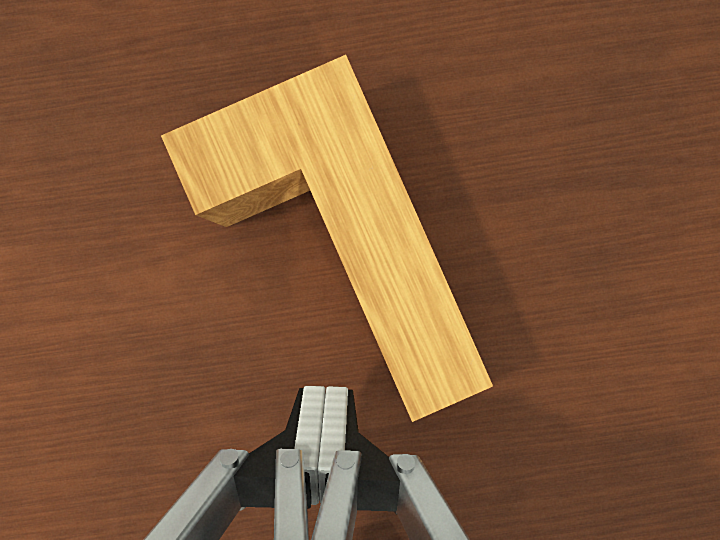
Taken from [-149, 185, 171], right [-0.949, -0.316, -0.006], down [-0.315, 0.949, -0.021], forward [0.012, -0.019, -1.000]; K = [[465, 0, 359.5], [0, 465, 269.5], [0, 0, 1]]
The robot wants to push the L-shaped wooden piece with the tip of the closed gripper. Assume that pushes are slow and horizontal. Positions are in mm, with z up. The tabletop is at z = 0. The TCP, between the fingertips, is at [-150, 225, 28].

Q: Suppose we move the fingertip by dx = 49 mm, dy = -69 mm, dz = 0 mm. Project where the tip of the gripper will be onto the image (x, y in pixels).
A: [247, 141]

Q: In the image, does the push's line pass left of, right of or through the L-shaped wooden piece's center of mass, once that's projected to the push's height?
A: Left of it

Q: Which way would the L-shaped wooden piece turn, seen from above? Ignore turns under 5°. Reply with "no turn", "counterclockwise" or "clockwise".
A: clockwise
